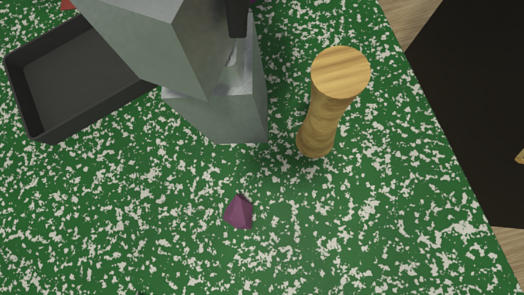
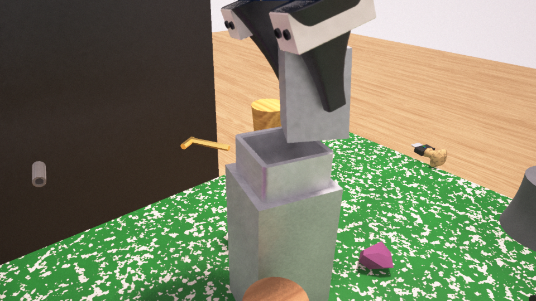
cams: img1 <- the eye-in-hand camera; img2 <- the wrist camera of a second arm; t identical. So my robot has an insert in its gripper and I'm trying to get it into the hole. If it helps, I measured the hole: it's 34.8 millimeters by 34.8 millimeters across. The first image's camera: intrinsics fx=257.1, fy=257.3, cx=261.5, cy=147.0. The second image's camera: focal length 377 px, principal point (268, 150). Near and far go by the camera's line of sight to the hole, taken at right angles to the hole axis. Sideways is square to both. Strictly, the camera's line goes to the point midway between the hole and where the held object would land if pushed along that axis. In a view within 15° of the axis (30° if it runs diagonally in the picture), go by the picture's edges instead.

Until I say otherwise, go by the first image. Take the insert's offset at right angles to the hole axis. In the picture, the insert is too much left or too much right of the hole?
Too much left

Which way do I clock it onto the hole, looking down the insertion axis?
Counterclockwise

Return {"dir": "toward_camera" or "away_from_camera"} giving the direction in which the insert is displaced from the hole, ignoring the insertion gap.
{"dir": "toward_camera"}

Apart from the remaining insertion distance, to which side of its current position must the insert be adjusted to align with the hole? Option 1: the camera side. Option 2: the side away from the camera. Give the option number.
2

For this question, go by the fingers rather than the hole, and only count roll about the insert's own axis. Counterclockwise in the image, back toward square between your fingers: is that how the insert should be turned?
Yes

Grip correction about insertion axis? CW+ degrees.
-20.2°

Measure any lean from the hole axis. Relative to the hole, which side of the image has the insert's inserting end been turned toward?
Left

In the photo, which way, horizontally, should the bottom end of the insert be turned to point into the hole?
Right
